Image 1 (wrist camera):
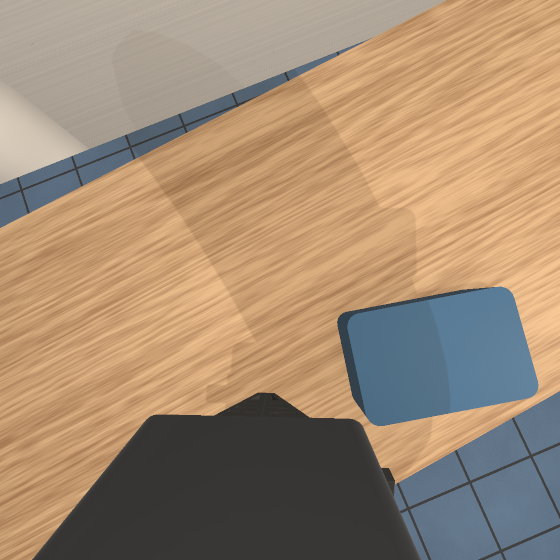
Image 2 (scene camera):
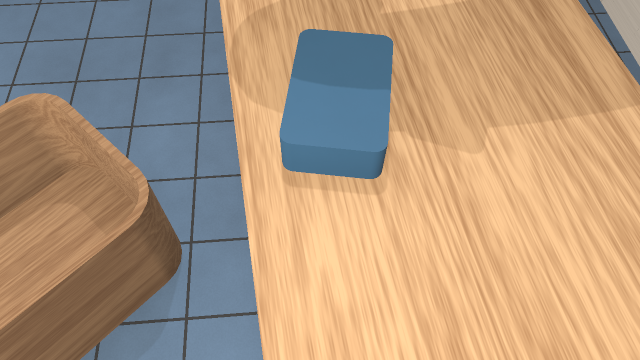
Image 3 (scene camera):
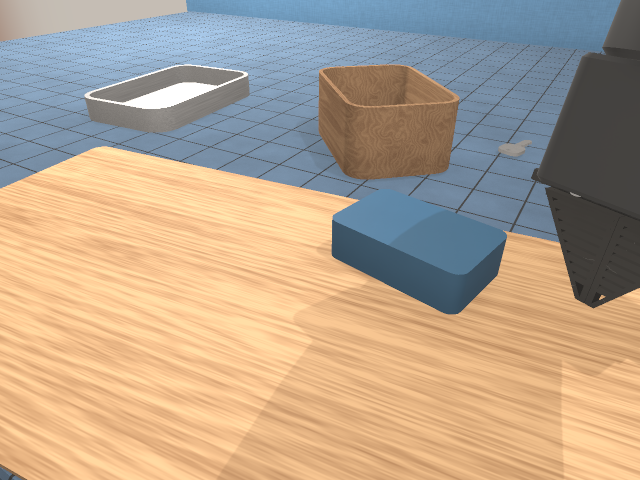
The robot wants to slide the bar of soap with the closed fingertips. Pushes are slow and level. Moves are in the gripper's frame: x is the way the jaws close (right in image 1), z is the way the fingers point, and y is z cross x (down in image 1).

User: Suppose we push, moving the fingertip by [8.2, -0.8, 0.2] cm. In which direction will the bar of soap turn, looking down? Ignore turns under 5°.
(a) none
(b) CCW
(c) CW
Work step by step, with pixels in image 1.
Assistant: The push goes from [266, 399] to [415, 386].
In image 1, it goes mostly right.
The center of mass is at [426, 350]. Projected to the push's height, it's at [430, 351].
The push's line passes below the center of mass.
Pushing right, below the center of mass, turns it counterclockwise.
Answer: b

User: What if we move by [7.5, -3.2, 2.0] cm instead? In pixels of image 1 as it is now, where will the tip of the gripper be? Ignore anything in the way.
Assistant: [391, 333]

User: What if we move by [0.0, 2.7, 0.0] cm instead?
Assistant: [266, 442]
